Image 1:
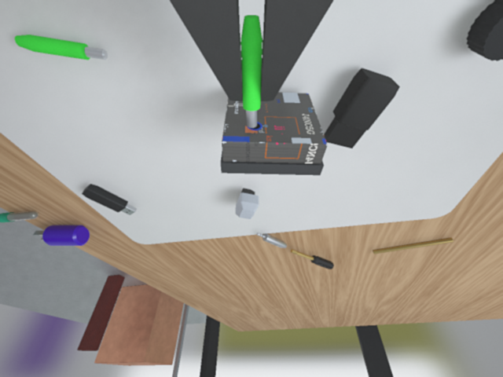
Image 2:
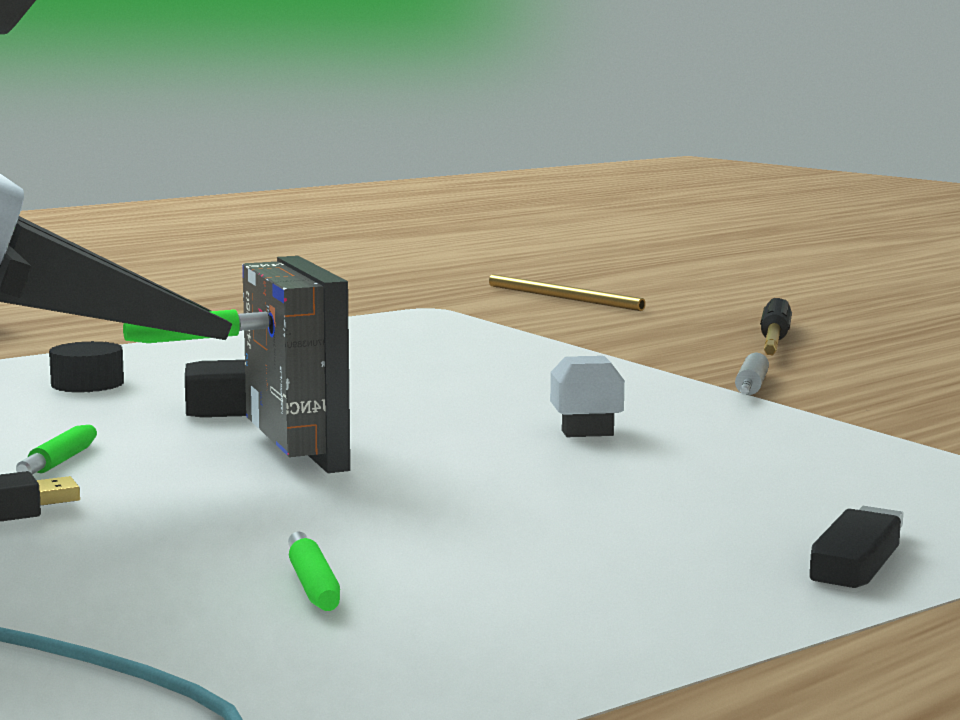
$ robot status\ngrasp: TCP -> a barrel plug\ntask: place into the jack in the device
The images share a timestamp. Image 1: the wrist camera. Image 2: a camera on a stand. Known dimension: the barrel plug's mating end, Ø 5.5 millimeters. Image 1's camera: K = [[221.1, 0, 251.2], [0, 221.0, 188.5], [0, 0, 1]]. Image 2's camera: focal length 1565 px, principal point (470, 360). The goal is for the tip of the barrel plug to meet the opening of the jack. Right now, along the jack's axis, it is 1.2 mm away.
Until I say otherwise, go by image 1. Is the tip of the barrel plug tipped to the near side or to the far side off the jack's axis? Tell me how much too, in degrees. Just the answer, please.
0°
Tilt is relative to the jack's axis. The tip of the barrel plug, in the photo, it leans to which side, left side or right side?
right
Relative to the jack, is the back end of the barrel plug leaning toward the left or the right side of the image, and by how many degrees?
Toward the left side, 2 degrees
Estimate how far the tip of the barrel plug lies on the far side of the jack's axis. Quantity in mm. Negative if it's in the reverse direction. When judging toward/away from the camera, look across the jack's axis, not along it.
-2.1
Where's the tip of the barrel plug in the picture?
(251, 126)
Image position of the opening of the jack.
(254, 125)
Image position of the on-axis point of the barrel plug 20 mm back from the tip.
(251, 88)
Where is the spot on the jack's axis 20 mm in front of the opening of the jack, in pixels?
(256, 89)
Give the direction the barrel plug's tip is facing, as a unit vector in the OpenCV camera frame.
[0.00, 0.66, 0.75]
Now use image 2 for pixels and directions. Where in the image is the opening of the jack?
(271, 324)
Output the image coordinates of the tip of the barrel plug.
(268, 319)
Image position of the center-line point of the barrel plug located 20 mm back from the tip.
(208, 324)
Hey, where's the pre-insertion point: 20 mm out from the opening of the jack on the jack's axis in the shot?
(210, 329)
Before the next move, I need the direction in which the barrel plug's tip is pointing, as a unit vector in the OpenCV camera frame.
[0.91, -0.09, 0.40]
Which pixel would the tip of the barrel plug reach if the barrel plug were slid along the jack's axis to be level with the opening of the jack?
(272, 319)
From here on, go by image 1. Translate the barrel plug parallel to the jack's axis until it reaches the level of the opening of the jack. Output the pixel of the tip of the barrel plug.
(251, 128)
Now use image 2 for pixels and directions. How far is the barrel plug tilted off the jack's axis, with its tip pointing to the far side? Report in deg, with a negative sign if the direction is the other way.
+2
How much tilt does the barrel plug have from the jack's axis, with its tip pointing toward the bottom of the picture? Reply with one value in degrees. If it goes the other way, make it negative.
-1
